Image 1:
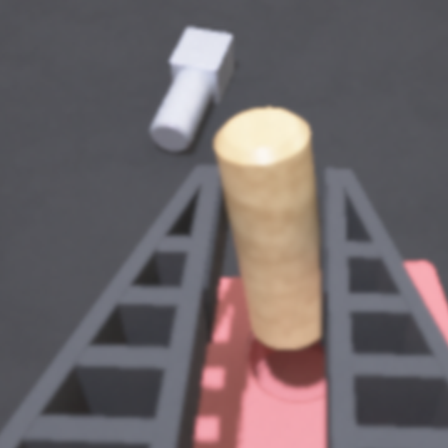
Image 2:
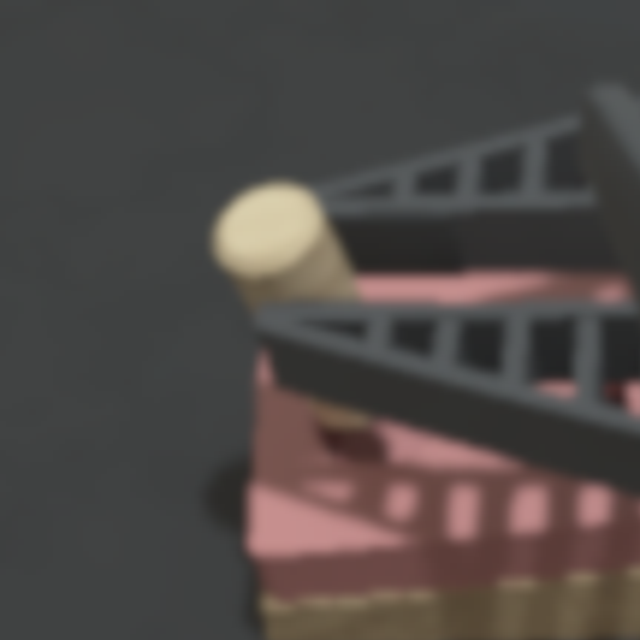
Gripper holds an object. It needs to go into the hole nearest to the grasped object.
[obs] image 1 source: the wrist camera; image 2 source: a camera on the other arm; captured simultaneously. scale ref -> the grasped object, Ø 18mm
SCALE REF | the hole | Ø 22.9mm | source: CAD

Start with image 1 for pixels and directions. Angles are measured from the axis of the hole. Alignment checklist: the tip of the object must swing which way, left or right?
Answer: left

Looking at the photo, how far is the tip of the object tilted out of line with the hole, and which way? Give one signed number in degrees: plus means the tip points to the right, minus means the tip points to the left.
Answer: 7°

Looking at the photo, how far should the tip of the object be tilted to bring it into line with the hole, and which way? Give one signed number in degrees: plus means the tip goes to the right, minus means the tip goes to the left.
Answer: -7°

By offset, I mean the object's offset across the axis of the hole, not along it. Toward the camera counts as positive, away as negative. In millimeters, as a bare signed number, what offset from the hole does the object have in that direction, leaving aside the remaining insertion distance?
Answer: -1.9

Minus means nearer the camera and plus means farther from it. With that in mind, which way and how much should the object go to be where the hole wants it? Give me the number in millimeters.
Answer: -1.9 mm

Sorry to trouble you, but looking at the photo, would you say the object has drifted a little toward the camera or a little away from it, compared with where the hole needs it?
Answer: away

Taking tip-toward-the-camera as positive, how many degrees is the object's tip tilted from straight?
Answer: 7 degrees

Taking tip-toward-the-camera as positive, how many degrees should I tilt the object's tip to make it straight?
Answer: -7 degrees

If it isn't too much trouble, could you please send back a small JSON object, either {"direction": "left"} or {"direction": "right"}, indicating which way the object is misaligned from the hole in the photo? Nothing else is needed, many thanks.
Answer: {"direction": "left"}

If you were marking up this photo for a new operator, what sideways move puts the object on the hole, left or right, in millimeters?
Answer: Right, 1.6 mm

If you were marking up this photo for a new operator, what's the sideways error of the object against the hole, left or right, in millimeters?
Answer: Left, 1.6 mm
